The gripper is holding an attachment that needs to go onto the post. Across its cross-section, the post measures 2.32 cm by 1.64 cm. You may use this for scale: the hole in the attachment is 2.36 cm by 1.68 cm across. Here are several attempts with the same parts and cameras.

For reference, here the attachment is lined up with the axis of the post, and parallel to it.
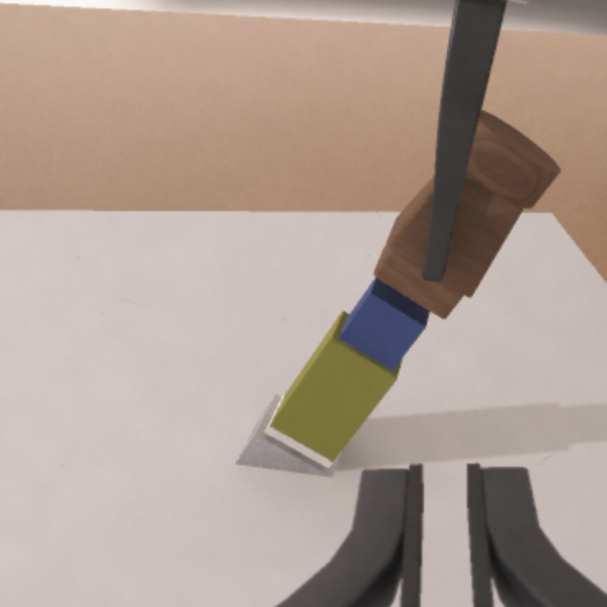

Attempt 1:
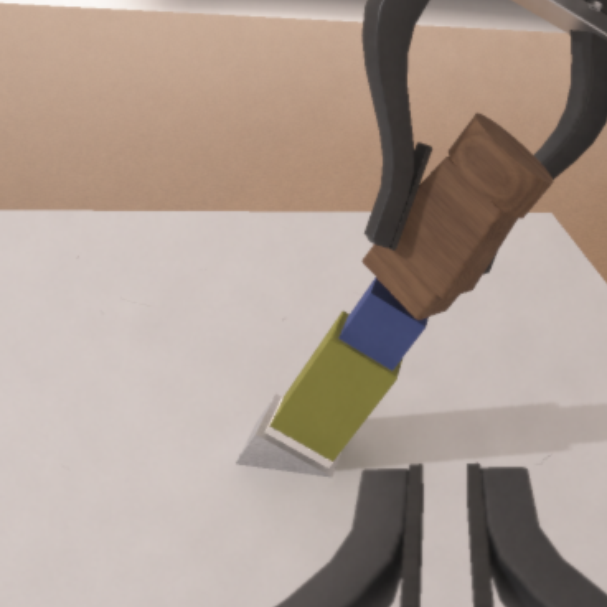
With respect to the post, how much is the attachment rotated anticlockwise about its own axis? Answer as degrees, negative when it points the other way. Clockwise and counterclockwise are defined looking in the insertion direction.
-27
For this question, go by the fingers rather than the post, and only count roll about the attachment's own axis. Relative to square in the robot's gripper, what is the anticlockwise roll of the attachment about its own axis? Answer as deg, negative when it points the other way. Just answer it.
31
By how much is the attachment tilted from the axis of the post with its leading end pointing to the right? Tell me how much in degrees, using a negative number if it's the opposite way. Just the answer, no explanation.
-2
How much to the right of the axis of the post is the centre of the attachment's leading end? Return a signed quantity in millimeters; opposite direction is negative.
-1.9
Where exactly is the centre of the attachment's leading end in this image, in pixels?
[404, 286]
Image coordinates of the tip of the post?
[402, 299]
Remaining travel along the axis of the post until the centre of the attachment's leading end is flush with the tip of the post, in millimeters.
5.2 mm

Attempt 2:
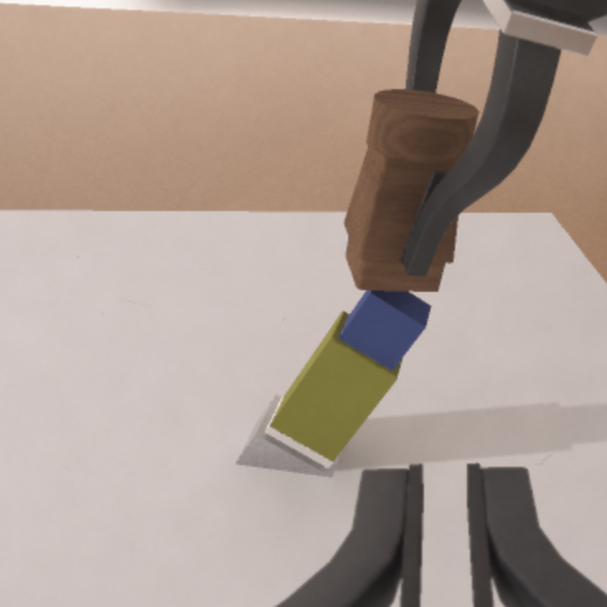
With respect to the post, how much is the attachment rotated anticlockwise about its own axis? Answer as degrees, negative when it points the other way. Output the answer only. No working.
24
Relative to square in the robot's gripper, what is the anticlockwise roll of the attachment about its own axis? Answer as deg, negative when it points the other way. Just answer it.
2
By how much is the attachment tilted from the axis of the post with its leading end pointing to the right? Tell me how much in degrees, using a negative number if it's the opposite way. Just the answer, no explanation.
20
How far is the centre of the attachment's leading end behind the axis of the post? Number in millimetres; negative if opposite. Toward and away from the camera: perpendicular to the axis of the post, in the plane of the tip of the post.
0.2
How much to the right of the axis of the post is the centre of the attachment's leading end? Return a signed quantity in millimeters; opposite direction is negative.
-8.5
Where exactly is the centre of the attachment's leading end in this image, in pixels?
[391, 273]
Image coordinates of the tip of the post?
[402, 299]
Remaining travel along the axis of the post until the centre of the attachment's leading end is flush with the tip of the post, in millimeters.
6.0 mm

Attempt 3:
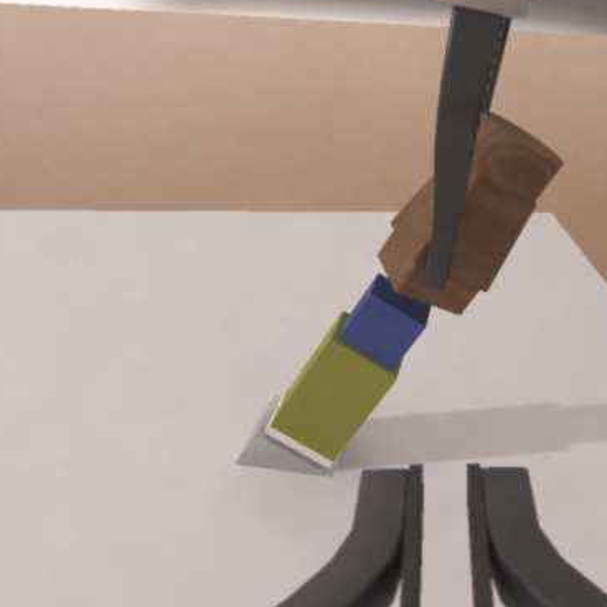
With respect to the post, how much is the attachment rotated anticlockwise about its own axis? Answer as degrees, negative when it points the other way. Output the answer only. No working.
27
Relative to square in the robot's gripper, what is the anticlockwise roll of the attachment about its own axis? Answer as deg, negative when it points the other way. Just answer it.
27
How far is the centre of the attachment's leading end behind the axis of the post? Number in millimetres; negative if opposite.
-1.5
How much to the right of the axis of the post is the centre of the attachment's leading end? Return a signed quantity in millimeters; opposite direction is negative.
1.8
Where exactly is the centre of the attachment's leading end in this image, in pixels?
[418, 285]
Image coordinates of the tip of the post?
[402, 299]
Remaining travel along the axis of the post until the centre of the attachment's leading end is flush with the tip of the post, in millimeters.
9.4 mm

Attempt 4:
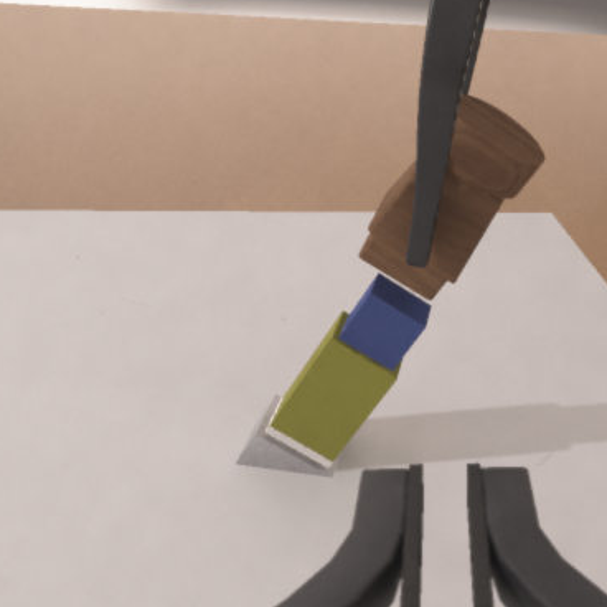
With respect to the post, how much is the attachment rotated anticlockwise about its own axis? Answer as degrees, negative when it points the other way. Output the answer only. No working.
0
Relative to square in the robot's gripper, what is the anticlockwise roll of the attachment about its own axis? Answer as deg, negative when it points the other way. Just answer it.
0
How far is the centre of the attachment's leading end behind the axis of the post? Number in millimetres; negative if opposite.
1.3
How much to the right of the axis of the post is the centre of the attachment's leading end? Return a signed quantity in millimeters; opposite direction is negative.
-7.7
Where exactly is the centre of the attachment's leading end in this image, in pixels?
[403, 260]
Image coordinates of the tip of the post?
[402, 299]
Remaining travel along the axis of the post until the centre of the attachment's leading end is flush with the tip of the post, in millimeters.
12.2 mm

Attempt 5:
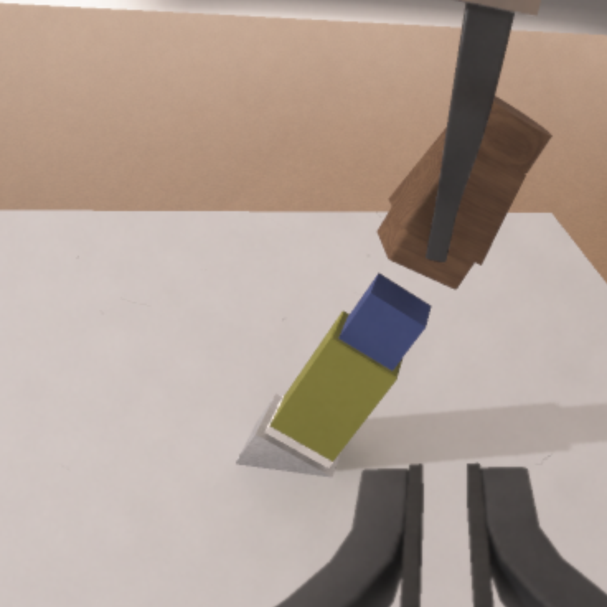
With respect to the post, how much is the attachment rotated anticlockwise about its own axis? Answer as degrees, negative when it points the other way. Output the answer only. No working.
19
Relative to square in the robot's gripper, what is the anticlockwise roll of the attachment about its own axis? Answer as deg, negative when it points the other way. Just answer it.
13
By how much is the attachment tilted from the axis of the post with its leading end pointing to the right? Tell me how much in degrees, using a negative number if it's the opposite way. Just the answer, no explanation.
3
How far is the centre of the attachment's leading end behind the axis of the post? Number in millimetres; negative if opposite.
10.1
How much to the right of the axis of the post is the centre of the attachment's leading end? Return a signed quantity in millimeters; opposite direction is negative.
-4.0
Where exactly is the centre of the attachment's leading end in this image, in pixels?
[416, 260]
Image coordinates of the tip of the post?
[402, 299]
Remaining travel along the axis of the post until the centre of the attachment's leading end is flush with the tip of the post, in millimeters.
11.1 mm

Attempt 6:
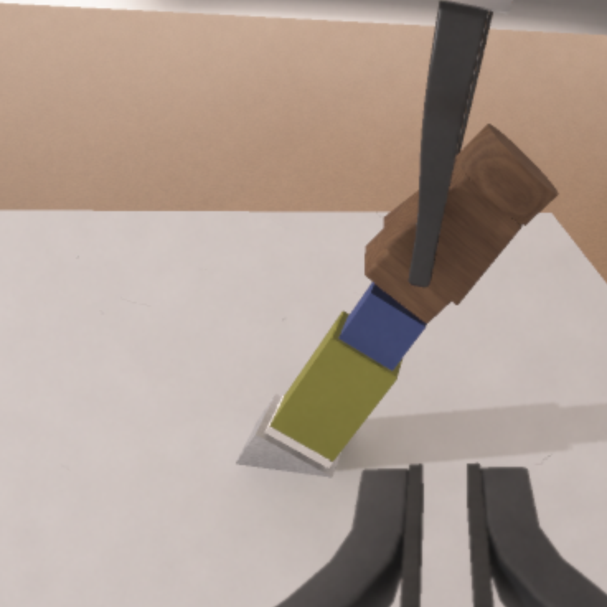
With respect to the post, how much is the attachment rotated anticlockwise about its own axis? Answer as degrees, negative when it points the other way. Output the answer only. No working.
9
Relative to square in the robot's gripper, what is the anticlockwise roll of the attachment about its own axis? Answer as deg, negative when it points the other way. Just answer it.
8
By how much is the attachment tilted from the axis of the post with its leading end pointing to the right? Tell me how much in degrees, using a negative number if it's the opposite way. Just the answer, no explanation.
-9
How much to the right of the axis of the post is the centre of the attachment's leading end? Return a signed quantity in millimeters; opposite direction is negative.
-4.8
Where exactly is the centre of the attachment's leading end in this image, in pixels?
[396, 284]
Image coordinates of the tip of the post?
[402, 299]
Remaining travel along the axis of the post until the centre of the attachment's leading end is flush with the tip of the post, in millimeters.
3.9 mm

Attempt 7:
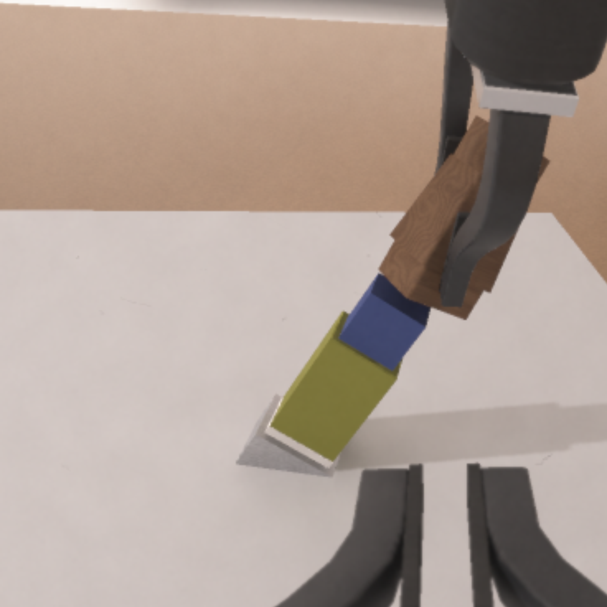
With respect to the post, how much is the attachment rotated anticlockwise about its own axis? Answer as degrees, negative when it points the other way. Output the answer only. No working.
32
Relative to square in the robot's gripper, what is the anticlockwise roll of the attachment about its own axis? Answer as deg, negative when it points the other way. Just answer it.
11
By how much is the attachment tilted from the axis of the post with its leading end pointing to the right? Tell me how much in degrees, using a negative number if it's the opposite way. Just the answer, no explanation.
6
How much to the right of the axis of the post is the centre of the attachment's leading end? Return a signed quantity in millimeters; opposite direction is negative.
4.9
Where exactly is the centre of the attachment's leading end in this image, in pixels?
[422, 295]
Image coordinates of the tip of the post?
[402, 299]
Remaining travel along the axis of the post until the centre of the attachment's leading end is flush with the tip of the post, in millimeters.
6.0 mm
